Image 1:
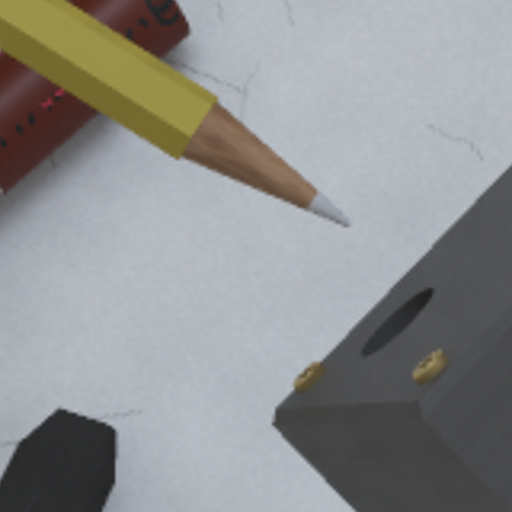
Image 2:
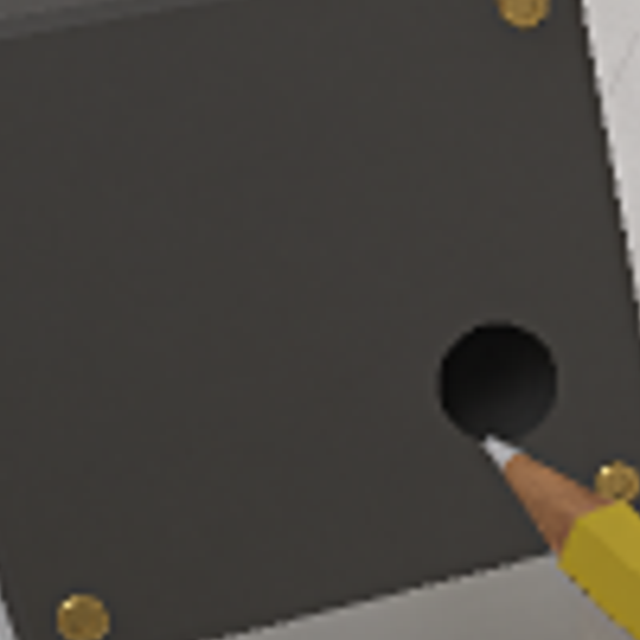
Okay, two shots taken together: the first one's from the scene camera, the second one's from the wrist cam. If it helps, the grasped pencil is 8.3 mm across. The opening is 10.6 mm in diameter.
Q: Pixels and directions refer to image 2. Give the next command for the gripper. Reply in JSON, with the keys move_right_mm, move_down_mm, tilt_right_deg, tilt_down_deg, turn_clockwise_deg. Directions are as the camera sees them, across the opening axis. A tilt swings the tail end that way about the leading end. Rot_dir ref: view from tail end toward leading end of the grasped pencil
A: {"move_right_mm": 3.9, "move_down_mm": -1.8, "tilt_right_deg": -13, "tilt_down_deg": -13, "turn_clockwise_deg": 0}
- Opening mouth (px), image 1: (397, 322)
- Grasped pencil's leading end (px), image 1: (350, 224)
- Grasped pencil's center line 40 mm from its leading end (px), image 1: (35, 25)
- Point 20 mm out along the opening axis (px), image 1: (270, 189)
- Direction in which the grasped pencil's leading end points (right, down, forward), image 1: [0.84, 0.54, 0.04]
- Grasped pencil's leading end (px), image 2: (488, 441)
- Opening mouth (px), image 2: (498, 383)
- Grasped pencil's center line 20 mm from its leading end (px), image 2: (608, 551)
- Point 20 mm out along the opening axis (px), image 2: (561, 444)
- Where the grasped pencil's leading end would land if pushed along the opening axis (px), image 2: (456, 408)
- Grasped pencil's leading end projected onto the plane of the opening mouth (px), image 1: (418, 296)
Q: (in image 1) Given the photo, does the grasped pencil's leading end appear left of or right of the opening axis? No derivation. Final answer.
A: Right
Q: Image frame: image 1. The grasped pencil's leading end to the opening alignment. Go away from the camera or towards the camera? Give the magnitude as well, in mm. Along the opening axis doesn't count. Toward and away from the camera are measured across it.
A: Towards, 2 mm
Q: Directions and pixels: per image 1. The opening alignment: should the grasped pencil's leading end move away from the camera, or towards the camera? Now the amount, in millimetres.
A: Towards, 2 mm
